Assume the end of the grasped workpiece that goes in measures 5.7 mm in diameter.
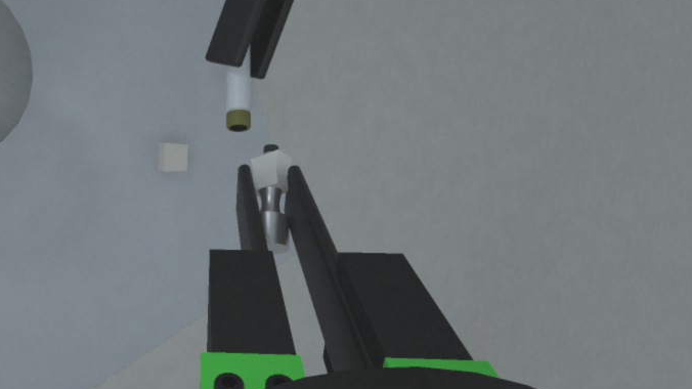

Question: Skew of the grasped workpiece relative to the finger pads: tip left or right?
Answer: right
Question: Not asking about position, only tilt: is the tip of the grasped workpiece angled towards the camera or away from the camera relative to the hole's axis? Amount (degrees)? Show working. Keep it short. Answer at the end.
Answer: If it were straight, the grasped workpiece would be seen about 71° from end-on
It's seen about 61° from end-on
Its tail end leans 71 - 61 = 10° towards the camera, so its tip points away from the camera
Answer: 10 degrees away
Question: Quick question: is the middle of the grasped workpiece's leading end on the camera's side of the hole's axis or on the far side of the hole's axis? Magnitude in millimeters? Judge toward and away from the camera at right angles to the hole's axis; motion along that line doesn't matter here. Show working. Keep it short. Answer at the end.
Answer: Tip at [271, 147], hole at [238, 128]
Gap along the axis ≈ 9.0 mm
Pushed straight in, it lands at [270, 125]
Its miss has a component of 2.0 px towards the camera
Scale that way ≈ 0.97 px/mm
Offset = 2.0 / 0.97 = 2.1 mm
Answer: 2.1 mm to the camera's side
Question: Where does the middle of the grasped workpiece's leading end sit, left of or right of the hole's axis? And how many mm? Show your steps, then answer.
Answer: Tip at [271, 147], hole at [238, 128]
Gap along the axis ≈ 9.0 mm
Pushed straight in, it lands at [270, 125]
Its miss has a component of 32.3 px right
Scale that way ≈ 2.64 px/mm
Offset = 32.3 / 2.64 = 12.2 mm
Answer: 12.2 mm right
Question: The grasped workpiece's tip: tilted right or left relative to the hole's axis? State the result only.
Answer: right
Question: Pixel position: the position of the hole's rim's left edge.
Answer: [230, 128]
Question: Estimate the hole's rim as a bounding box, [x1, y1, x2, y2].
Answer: [230, 124, 246, 131]
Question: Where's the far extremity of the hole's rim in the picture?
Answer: [238, 131]
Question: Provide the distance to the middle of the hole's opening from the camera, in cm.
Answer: 20.0 cm
